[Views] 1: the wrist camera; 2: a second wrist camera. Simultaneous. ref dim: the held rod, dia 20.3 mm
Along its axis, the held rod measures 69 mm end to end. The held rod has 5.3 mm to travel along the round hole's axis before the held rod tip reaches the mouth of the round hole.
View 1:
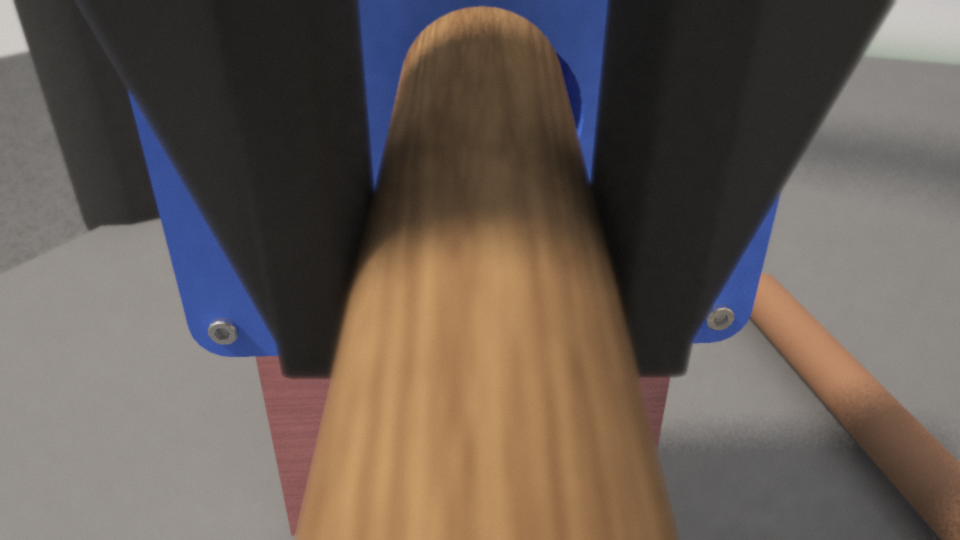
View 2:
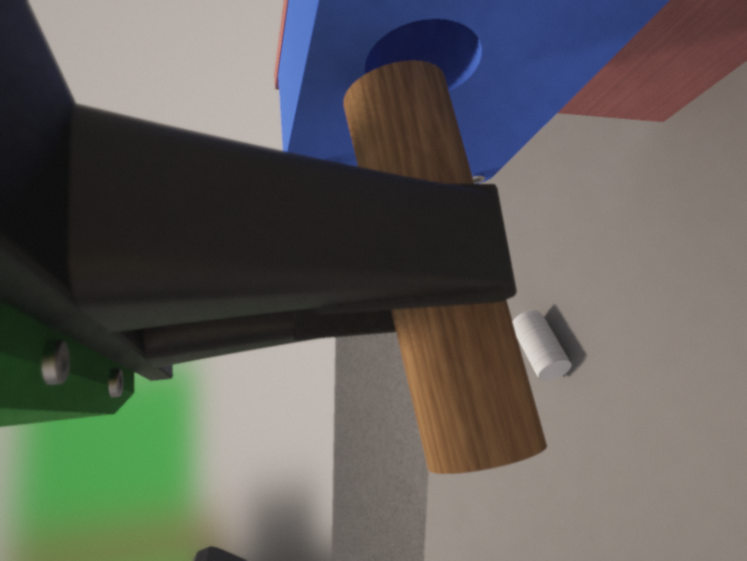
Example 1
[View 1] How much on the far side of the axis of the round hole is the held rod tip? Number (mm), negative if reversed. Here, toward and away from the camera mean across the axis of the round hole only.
-6.2

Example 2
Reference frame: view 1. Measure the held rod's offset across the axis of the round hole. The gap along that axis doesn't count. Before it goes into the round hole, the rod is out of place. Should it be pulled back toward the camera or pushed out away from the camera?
Pushed out
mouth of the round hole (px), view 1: [500, 119]
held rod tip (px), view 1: [481, 89]

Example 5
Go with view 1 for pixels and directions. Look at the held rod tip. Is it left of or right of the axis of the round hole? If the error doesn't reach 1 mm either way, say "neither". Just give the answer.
left

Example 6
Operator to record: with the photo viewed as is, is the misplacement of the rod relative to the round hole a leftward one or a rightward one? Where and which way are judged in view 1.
Leftward
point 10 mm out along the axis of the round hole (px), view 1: [506, 145]
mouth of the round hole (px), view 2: [422, 64]
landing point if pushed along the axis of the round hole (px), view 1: [479, 78]
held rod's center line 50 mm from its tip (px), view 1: [484, 389]

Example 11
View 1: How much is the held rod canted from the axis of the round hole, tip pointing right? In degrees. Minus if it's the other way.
4.7

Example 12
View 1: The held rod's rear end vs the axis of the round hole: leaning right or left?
left

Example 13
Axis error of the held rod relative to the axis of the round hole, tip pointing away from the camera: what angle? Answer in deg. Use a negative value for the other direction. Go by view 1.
-6.9

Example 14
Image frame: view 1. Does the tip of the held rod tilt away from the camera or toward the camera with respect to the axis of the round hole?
toward
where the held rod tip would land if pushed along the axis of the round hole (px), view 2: [391, 71]
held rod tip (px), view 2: [394, 93]

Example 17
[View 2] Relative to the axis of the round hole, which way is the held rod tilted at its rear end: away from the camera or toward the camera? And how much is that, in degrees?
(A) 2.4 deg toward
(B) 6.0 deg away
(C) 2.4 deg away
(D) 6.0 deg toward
B

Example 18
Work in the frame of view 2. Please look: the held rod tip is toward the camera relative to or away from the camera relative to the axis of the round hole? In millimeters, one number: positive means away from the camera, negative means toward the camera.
0.2

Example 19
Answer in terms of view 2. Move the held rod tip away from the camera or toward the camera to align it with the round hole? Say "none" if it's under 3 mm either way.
none
